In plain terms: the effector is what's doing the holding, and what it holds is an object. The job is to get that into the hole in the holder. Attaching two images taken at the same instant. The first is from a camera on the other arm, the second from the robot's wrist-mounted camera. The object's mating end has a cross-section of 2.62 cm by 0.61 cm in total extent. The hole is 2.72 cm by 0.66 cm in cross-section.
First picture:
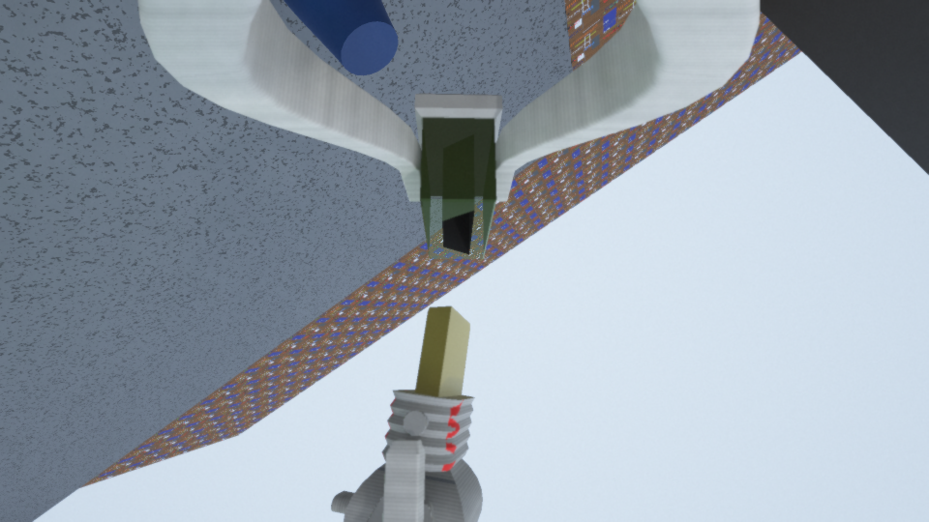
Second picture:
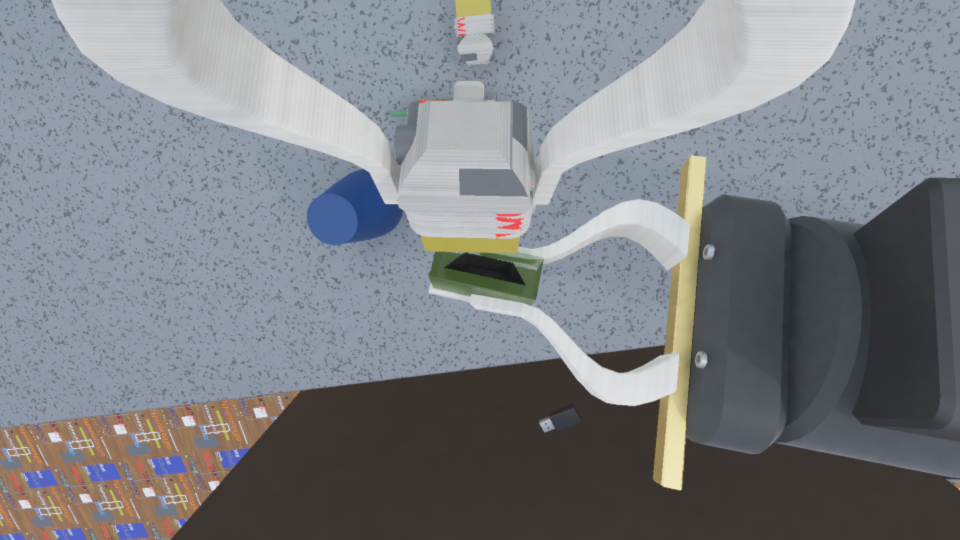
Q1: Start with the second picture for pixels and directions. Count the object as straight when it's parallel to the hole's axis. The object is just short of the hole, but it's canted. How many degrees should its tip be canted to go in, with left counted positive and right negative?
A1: +2°
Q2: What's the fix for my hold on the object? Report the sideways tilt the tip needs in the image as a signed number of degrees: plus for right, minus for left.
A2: -2°
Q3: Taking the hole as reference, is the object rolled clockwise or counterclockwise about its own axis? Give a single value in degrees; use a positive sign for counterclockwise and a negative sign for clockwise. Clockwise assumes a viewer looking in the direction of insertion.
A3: 11
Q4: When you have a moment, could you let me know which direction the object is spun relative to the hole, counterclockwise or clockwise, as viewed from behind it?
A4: Counterclockwise
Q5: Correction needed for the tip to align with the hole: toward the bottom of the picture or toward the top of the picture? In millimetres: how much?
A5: 3 mm down
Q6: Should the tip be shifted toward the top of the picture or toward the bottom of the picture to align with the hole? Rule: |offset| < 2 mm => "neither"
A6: down
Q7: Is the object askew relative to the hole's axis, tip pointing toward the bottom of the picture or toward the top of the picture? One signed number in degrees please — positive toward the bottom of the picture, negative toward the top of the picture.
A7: 8
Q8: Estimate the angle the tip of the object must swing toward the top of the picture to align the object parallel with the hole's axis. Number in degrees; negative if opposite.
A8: 8
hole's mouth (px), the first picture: (457, 235)
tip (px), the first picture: (449, 314)
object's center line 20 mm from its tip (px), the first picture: (436, 406)
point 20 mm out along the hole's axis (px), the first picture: (456, 322)
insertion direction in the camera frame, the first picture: [0.00, -0.95, 0.31]
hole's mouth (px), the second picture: (486, 266)
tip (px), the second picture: (471, 243)
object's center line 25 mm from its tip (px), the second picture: (468, 197)
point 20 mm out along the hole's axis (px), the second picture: (489, 249)
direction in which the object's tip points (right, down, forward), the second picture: [0.01, 0.37, 0.93]
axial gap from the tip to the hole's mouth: 17 mm
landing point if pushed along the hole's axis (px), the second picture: (471, 258)
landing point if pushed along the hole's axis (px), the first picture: (450, 243)
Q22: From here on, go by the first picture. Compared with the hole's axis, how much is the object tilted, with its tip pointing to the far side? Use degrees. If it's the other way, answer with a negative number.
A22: -3
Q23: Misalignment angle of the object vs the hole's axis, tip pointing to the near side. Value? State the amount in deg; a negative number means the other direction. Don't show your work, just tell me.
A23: 3
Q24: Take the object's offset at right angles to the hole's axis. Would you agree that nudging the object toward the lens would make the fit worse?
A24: No
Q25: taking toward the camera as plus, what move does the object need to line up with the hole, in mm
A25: +5 mm
